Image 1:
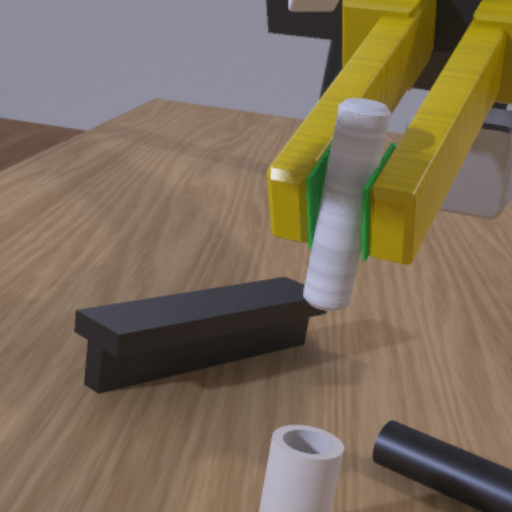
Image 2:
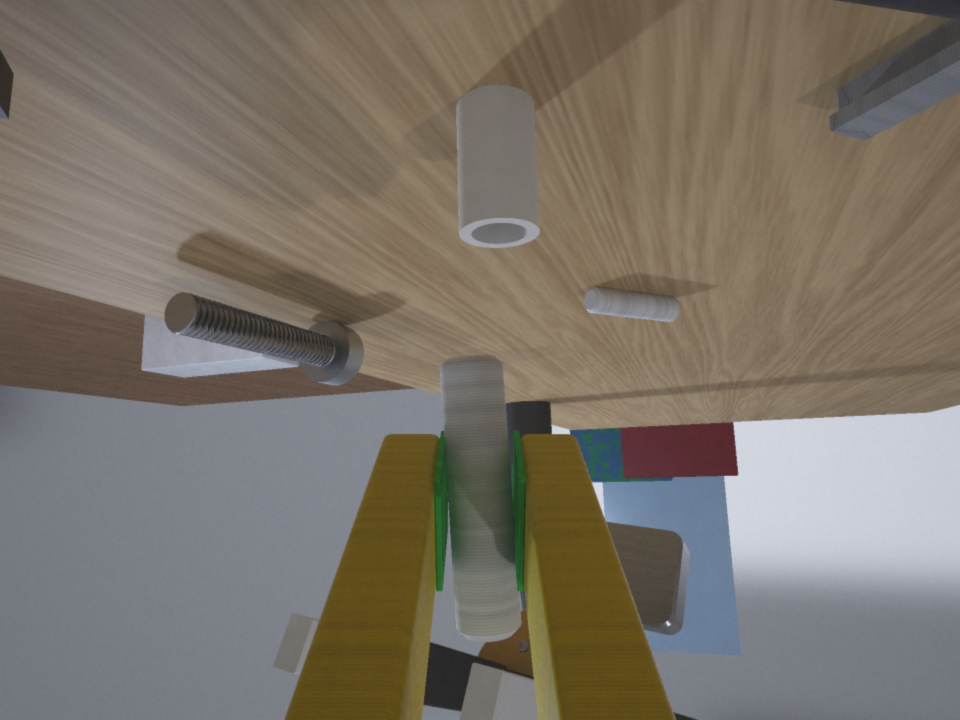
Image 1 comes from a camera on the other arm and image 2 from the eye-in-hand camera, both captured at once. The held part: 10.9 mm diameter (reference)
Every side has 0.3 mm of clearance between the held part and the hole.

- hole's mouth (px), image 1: (308, 441)
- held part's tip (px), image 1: (325, 303)
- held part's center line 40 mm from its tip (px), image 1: (360, 132)
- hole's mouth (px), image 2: (499, 233)
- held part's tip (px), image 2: (470, 357)
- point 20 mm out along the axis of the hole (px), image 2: (502, 329)
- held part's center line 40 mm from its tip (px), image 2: (486, 594)
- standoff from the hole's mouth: 28 mm
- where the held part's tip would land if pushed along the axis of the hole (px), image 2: (466, 204)
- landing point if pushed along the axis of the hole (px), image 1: (304, 411)
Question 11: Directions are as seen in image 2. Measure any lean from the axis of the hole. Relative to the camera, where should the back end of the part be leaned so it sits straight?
Toward the camera
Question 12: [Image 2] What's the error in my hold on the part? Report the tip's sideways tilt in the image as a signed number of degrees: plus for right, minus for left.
-2°
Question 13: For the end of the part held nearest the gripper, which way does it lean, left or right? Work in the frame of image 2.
right
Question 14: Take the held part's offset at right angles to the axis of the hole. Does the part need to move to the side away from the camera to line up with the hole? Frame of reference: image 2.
Yes
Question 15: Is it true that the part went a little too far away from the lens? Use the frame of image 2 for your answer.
No
